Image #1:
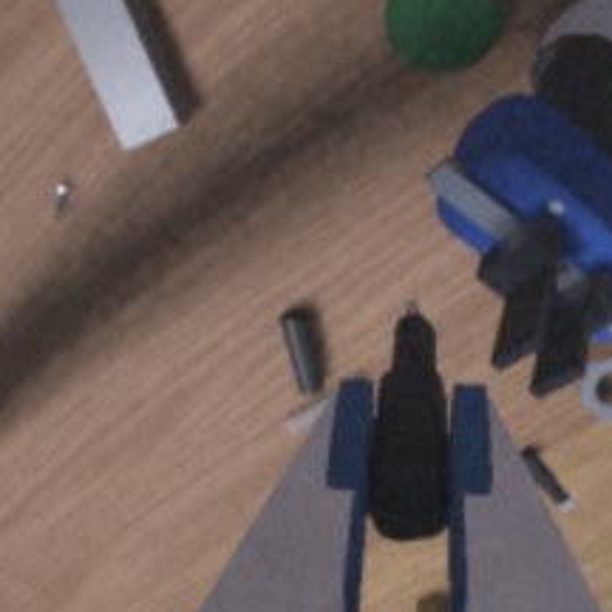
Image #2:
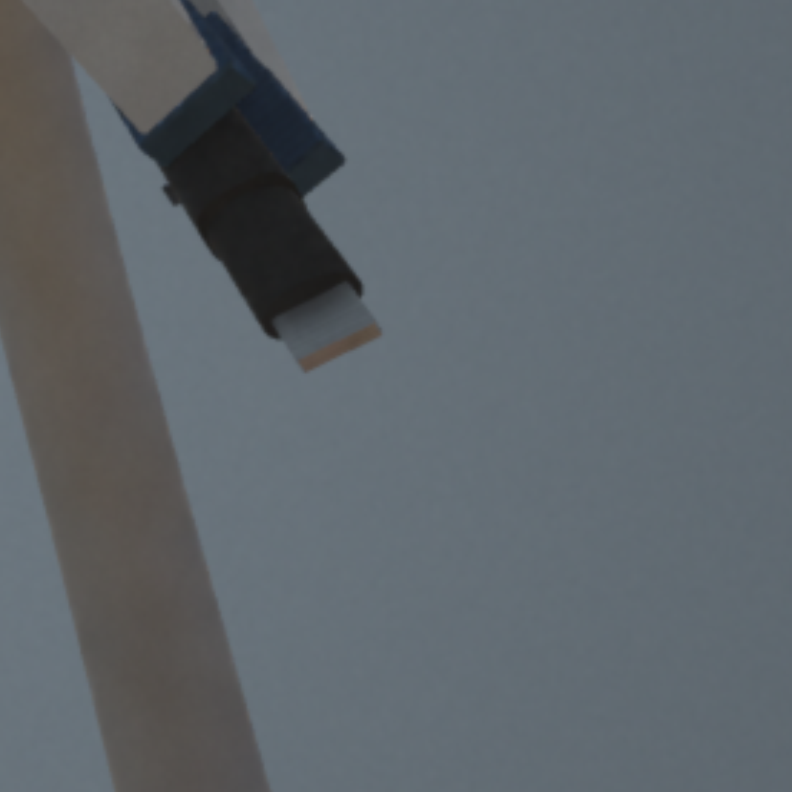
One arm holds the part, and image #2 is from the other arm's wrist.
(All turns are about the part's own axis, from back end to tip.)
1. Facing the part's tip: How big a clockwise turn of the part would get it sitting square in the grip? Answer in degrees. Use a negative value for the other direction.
-15

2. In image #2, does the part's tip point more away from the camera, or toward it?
toward
